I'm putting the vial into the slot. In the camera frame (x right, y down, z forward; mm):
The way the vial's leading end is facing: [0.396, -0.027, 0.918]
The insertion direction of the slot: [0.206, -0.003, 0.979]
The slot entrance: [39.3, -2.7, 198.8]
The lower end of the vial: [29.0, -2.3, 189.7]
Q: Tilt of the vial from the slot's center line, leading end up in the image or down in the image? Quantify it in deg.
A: Up, 1°

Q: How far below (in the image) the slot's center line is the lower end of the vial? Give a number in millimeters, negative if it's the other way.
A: 0.3

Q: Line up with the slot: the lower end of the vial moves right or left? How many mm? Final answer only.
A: Right, 8.1 mm

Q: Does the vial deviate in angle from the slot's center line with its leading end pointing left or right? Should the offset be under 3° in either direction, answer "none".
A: Right
